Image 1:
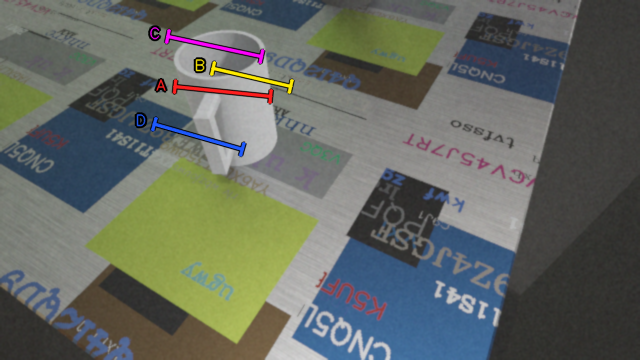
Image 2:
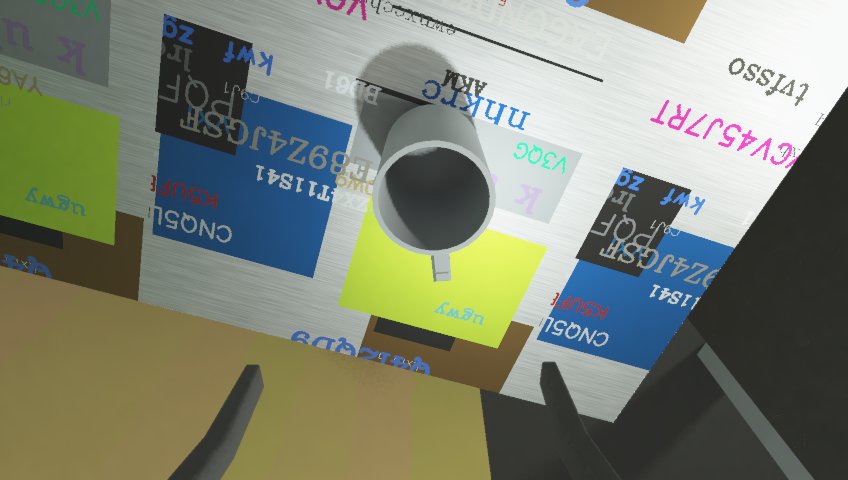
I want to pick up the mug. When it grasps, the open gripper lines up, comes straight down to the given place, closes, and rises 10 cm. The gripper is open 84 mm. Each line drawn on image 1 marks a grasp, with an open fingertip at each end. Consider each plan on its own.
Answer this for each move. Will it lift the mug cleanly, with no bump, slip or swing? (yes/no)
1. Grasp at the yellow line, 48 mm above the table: no
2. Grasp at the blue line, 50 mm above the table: yes
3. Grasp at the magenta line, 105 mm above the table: no
